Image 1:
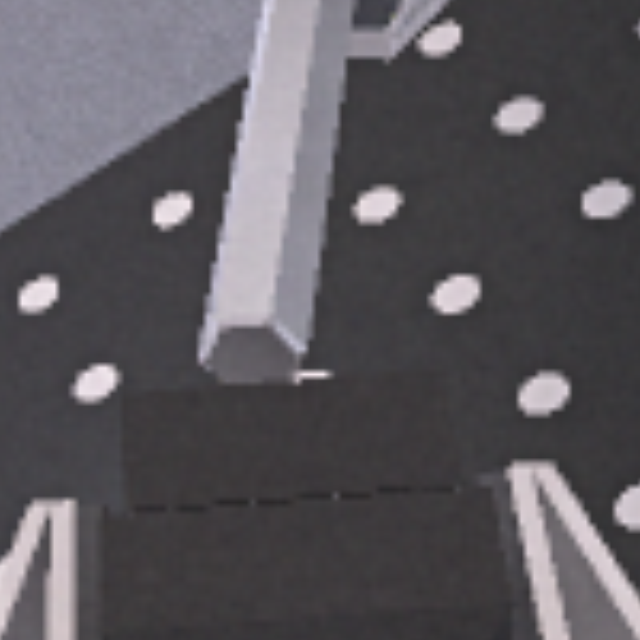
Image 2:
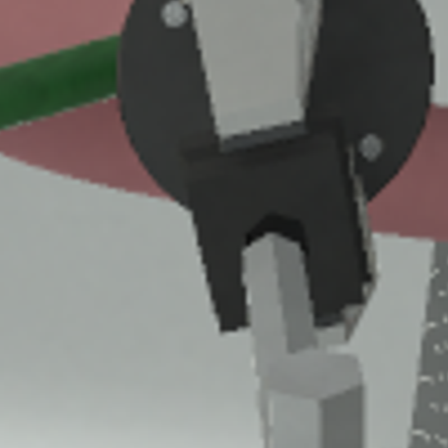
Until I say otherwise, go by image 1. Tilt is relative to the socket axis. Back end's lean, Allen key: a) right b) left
a

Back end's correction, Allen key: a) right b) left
b

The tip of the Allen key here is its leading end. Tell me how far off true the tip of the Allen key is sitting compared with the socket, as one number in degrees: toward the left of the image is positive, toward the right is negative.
9°

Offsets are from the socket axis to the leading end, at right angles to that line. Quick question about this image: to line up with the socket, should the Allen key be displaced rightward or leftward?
It should be displaced rightward.

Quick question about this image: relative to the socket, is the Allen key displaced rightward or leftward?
It's displaced leftward.

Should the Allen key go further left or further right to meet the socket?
right
